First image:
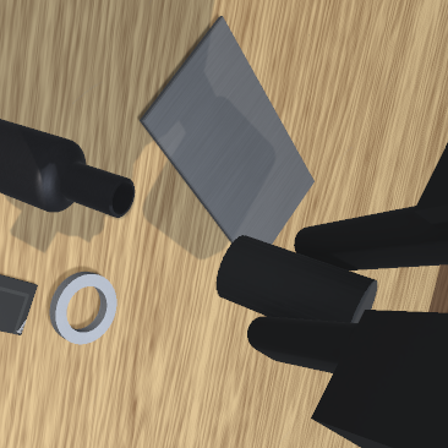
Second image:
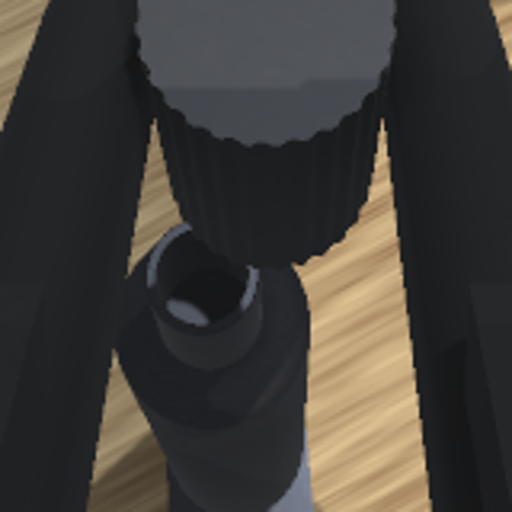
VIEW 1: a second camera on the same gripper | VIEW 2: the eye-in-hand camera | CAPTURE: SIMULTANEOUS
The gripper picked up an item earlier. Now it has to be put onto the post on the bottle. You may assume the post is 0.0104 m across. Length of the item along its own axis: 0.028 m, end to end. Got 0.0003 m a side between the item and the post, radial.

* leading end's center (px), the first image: (233, 266)
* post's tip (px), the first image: (122, 198)
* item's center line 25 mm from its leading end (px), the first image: (344, 308)
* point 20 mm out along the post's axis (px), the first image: (189, 221)
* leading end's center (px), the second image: (270, 165)
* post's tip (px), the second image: (202, 275)
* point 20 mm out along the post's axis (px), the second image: (190, 217)
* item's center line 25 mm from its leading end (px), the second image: (266, 39)
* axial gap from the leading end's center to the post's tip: 35 mm
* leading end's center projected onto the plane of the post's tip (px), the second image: (274, 278)
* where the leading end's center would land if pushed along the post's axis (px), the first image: (110, 220)

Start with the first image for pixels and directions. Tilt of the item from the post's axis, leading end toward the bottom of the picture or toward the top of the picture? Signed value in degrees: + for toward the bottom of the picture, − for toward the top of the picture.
0

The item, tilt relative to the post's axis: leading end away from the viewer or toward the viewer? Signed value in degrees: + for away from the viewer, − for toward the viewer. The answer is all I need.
0

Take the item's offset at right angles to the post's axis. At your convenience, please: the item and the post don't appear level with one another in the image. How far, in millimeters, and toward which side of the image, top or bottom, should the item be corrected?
Toward the top, 6 mm

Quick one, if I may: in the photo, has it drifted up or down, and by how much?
Down, 6 mm

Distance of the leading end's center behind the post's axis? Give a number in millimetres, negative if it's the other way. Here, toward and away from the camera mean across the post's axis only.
-2

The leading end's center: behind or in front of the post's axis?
in front

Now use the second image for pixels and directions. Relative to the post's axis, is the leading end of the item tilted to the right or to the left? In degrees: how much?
0°
